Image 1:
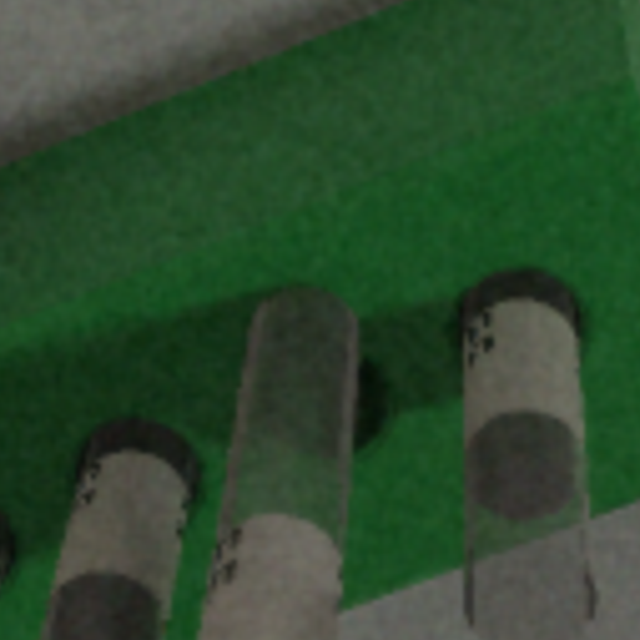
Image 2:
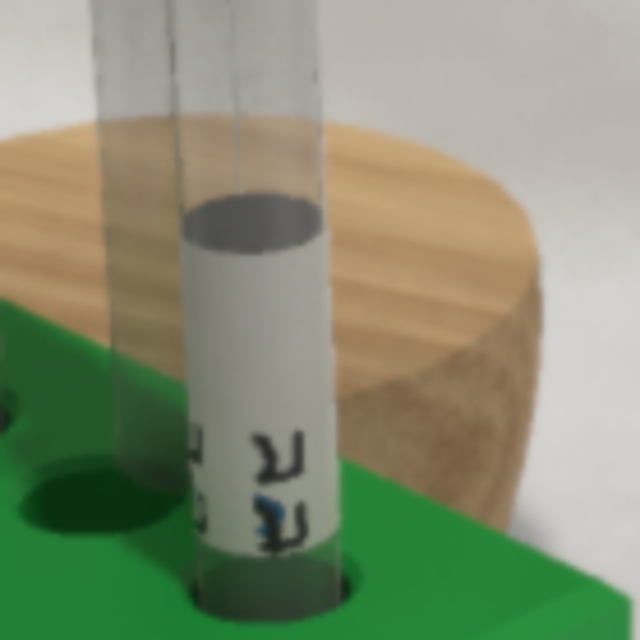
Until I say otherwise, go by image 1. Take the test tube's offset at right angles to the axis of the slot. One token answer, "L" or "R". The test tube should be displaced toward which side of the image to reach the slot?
R
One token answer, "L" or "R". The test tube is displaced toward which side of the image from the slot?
L
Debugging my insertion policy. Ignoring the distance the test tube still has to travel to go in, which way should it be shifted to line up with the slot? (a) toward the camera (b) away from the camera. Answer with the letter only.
b
